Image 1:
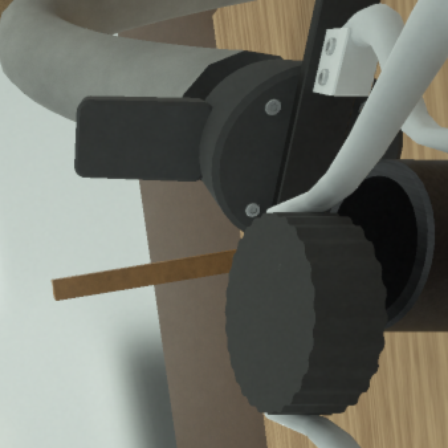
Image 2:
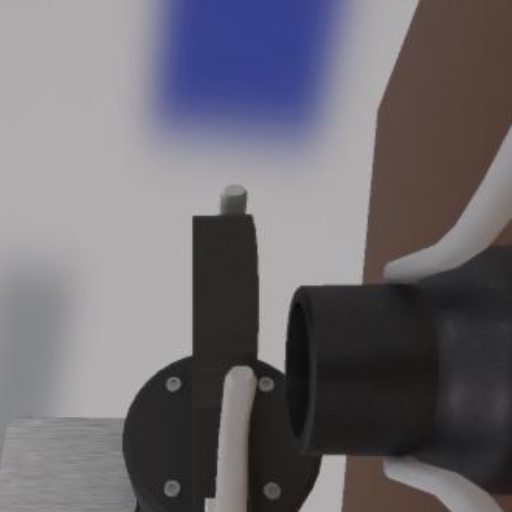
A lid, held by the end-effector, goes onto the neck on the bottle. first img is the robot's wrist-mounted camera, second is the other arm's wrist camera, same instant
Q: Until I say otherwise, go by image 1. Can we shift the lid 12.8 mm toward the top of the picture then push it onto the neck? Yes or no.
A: Yes. It's already straight, so go ahead.

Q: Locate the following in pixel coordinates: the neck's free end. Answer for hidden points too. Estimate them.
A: (367, 247)

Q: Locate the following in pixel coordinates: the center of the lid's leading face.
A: (320, 313)

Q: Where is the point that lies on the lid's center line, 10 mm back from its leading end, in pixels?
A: (268, 313)

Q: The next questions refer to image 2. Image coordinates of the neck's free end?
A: (296, 370)

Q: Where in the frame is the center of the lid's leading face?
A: (249, 311)

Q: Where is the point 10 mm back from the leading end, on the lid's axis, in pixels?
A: (199, 312)

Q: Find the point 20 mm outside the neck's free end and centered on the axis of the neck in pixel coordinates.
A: (191, 370)

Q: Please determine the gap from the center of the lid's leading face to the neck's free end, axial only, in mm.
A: 8.5

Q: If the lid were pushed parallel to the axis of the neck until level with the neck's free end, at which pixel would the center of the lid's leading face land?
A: (292, 311)

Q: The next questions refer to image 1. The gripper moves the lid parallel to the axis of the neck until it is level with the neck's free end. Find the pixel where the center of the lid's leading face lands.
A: (363, 314)
